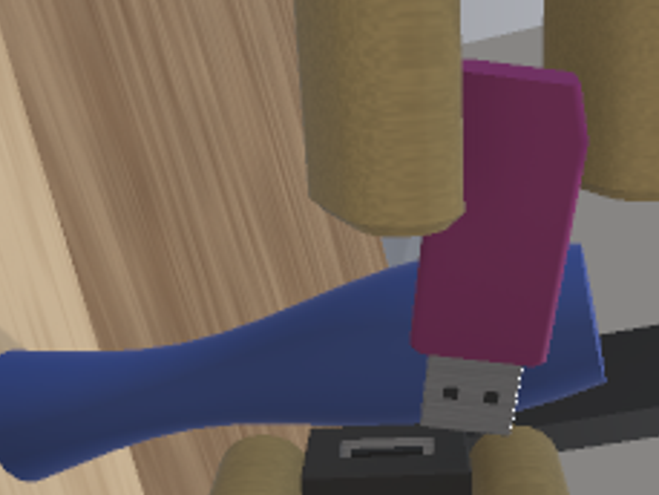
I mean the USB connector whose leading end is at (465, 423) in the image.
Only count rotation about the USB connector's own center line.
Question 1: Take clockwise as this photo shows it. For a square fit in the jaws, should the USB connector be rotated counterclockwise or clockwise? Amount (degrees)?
27 degrees counterclockwise
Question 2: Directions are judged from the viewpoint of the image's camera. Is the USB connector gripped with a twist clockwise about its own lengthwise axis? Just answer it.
yes
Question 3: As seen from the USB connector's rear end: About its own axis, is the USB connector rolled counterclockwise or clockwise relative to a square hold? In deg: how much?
27 degrees clockwise
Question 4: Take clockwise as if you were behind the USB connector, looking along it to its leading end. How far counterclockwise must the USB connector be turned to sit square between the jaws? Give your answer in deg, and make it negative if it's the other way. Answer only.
27
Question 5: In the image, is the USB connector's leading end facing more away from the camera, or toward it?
away
